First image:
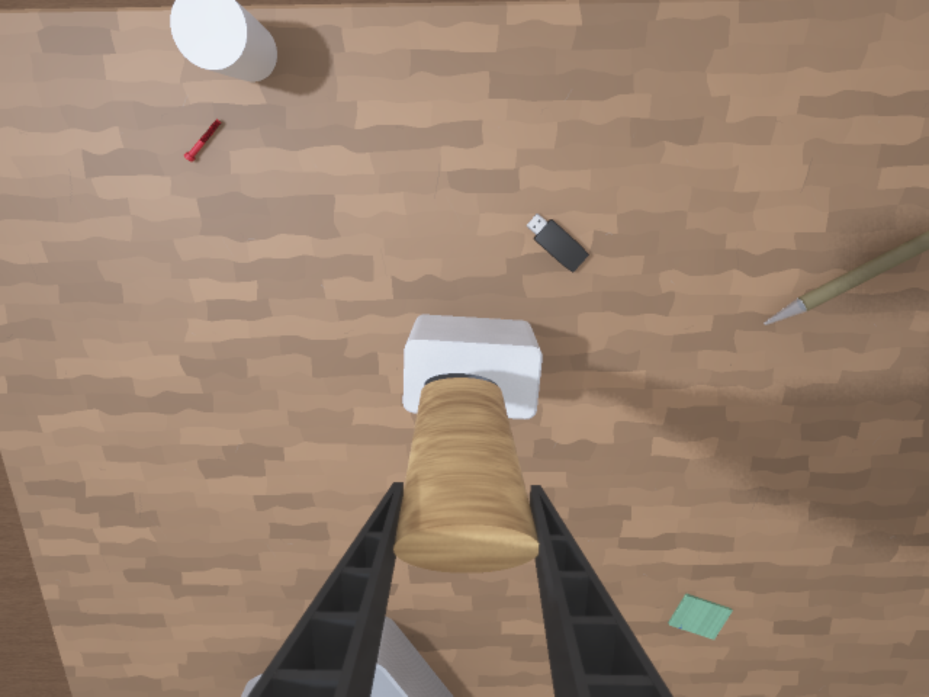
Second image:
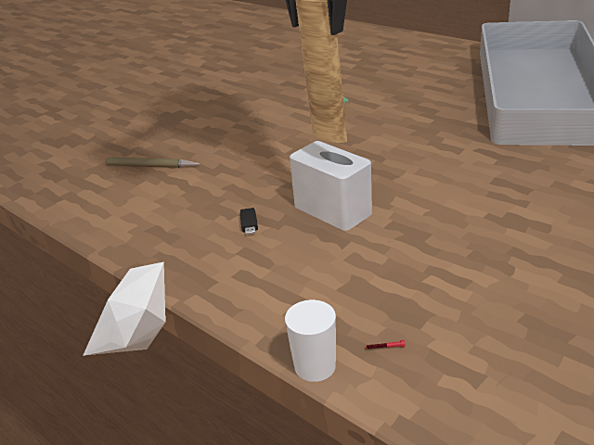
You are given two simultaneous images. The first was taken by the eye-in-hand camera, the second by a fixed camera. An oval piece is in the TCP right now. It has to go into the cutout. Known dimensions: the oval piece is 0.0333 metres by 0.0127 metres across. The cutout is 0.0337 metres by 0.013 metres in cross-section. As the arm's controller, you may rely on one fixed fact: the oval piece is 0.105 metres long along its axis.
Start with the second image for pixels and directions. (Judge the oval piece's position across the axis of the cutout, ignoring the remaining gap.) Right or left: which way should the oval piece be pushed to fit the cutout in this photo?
It should be pushed to the right.
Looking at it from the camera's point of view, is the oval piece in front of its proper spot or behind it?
front
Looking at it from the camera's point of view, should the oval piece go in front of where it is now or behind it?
behind
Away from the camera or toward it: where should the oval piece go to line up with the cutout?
Away from it
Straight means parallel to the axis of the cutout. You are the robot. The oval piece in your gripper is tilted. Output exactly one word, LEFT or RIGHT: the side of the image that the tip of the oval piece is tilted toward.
RIGHT
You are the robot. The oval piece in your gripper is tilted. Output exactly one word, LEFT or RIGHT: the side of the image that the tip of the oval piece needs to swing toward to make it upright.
LEFT
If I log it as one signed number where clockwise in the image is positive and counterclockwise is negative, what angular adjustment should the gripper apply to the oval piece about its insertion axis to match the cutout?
2°
